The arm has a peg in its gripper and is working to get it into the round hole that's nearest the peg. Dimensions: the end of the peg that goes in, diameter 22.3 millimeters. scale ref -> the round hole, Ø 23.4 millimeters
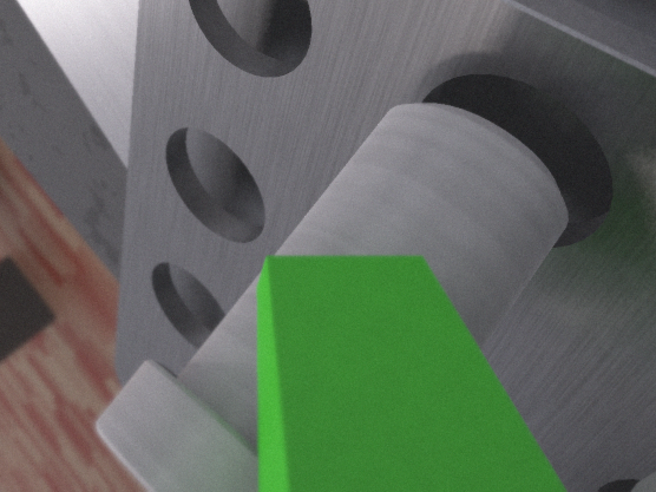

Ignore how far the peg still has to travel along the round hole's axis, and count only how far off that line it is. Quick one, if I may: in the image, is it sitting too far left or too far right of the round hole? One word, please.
left
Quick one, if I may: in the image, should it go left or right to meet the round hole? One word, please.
right
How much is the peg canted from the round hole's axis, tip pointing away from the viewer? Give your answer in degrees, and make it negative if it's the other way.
-21
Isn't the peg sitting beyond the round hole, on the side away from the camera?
No
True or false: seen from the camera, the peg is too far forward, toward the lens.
True
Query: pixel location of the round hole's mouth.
[504, 162]
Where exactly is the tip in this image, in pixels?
[479, 158]
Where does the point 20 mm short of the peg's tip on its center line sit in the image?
[379, 292]
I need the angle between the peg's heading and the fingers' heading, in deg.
45
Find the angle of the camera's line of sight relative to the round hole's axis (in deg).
42
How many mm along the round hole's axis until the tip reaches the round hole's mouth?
3.6 mm
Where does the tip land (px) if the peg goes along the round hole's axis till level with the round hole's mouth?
[494, 143]
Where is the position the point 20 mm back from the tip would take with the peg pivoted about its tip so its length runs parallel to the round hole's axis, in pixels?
[382, 253]
